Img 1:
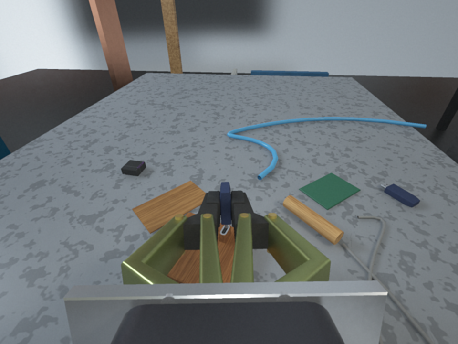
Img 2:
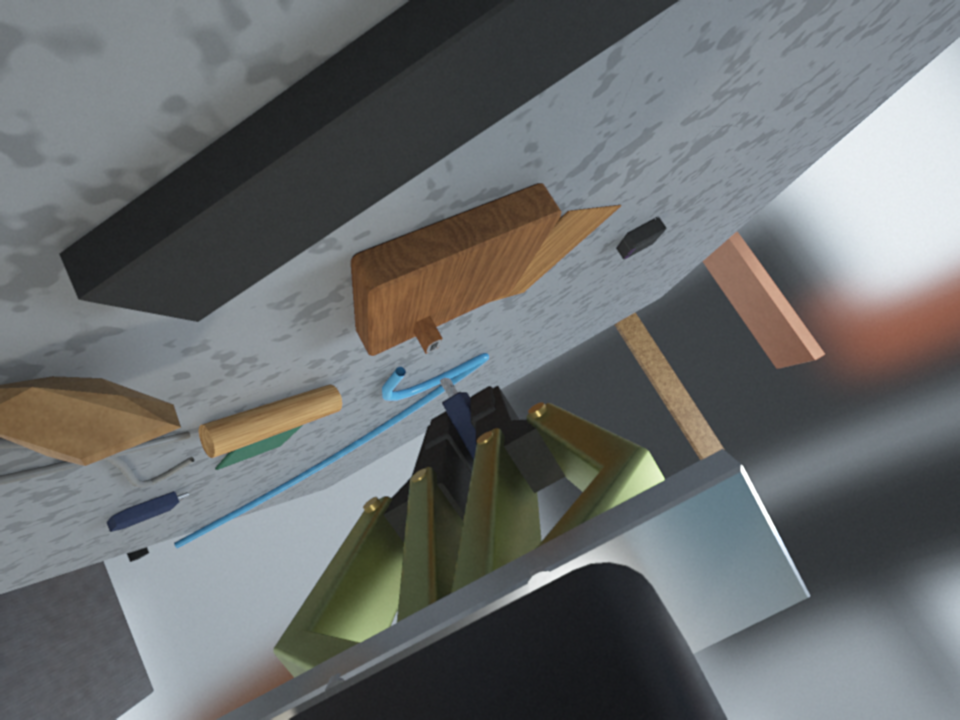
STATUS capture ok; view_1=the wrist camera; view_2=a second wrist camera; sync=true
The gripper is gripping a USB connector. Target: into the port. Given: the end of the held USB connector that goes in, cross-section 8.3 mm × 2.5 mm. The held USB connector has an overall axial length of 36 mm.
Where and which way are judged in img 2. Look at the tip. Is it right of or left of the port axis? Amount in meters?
Left, 0.0024 m
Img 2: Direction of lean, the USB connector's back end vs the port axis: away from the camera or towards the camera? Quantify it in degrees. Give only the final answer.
0 degrees
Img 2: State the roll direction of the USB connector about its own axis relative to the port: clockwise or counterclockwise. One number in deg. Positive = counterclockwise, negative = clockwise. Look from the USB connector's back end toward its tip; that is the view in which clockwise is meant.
26
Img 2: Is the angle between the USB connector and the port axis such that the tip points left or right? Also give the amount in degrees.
Left, 1 degree
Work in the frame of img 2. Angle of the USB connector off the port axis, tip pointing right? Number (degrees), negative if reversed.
-1
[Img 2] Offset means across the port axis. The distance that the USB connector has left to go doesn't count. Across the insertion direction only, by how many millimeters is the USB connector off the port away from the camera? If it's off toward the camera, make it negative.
-5.9 mm
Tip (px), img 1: [226, 224]
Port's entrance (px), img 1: [225, 229]
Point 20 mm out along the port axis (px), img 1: [224, 212]
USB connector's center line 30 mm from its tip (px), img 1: [225, 194]
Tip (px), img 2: [444, 379]
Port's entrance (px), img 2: [433, 346]
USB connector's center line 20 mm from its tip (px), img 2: [473, 430]
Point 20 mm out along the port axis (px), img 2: [460, 394]
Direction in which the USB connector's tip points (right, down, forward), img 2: [-0.50, -0.85, 0.17]
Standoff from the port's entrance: 0.0134 m
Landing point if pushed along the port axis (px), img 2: [426, 346]
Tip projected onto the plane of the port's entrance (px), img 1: [226, 235]
